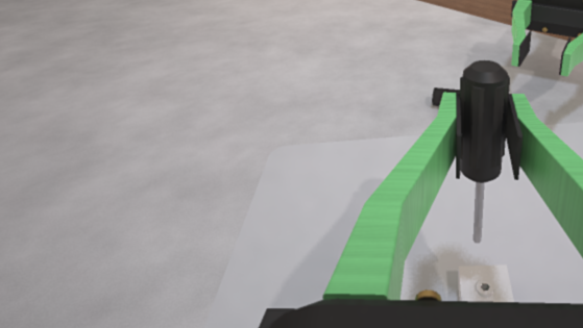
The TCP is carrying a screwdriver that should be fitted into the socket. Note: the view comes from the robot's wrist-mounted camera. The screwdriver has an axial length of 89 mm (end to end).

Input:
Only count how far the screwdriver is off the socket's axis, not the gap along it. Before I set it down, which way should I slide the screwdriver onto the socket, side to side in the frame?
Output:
Right
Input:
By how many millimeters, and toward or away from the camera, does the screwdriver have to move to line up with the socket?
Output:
1.2 mm toward the camera.
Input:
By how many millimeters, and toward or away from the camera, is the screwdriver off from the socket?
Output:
1.2 mm away from the camera.
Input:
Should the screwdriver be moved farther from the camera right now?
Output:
No
